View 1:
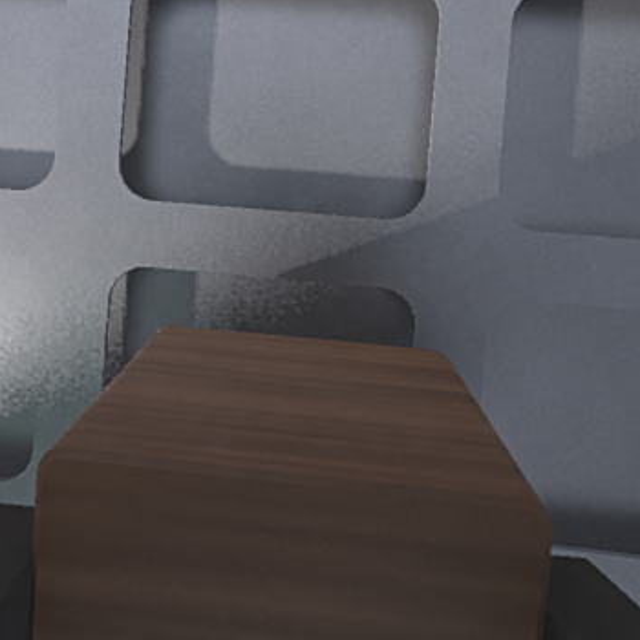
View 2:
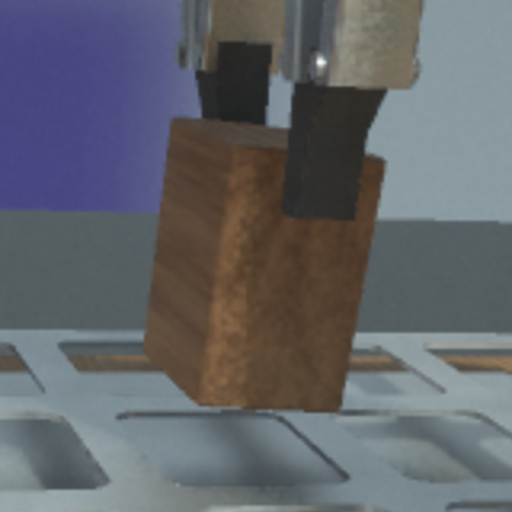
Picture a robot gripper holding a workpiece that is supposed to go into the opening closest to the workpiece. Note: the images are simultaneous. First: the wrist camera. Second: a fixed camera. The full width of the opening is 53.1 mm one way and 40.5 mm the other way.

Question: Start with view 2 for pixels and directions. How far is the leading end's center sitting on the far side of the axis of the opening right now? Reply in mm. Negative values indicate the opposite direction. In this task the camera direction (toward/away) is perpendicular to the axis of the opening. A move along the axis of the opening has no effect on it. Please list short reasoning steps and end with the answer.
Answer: View 2: leading end at (237, 381), opening at (228, 445)
View 1: leading end at (293, 440), opening at (252, 394)
Let g be the gap along the axis, d the offset away from view 2's camera, and s the offset to the right in view 2
s ≈ 0.5 mm
In view 2 it looks 13.8 mm out along the axis: 0.96 g + 0.29 d = 13.8
In view 1 it looks 8.2 mm across the axis (right is positive): 1.0 d - 0.09 s = 8.2
Solving: g = 11.9 mm, d = 8.2 mm
Answer: 8.2

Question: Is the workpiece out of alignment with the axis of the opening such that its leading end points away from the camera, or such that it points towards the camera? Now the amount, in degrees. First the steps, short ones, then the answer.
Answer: If it were straight, the workpiece would be seen about 75° from end-on
It's seen about 77° from end-on
Its rear end leans 77 - 75 = 2° away from the camera, so its leading end points towards the camera
Answer: towards, 2°

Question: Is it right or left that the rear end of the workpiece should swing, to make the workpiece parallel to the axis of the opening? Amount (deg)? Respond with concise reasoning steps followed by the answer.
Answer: Leading end at (237, 381)
50 mm back along its center line: (274, 138)
If it were straight, that would be at (262, 138)
The difference has a component of 12.1 px right
At about 4.9 px/mm, that's 12.1 / 4.9 = 2.5 mm
Its rear end leans asin(2.5 / 50) = 3° that way, so its leading end points left
Answer: left, 3°
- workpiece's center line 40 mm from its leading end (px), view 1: (280, 588)
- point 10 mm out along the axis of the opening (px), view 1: (247, 410)
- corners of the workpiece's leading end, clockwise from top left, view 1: (160, 327), (446, 354), (428, 555), (147, 521)
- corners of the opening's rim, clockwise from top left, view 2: (110, 411), (275, 410), (359, 484), (172, 487)
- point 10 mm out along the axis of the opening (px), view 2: (233, 400)
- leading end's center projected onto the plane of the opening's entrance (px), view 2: (232, 435)
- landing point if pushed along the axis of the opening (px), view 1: (295, 418)

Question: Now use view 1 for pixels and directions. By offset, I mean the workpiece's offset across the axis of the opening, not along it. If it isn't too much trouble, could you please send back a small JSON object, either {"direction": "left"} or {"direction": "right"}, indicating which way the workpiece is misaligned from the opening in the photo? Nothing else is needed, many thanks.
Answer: {"direction": "right"}

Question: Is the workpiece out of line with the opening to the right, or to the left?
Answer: right

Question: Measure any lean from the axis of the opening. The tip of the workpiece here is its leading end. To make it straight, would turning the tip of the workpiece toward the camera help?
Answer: No
